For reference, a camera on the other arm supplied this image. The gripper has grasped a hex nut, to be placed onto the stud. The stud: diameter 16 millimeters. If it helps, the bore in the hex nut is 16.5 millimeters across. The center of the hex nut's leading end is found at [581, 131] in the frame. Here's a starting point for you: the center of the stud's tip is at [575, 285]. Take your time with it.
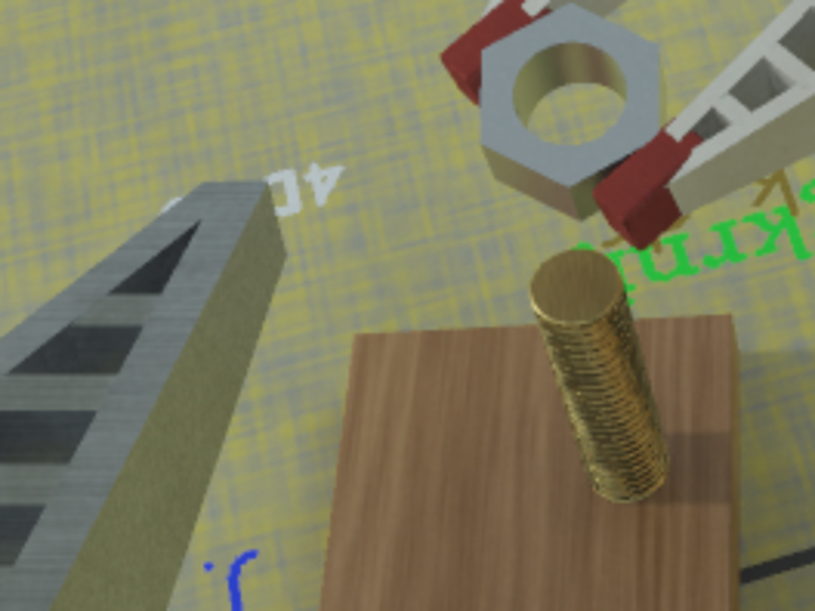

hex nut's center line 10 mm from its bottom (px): [573, 103]
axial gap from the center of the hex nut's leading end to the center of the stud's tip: 35.7 mm
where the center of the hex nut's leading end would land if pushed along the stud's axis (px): [615, 264]
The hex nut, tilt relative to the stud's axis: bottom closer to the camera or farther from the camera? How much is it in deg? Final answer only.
farther, 14°
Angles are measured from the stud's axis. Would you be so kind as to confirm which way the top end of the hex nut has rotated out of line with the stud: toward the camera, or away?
Toward
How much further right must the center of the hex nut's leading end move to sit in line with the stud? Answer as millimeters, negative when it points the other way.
-7.3
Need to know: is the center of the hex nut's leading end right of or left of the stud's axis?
right
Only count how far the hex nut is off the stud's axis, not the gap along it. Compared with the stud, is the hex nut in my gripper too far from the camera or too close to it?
It's too far from the camera.
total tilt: 14°
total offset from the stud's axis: 7.5 mm
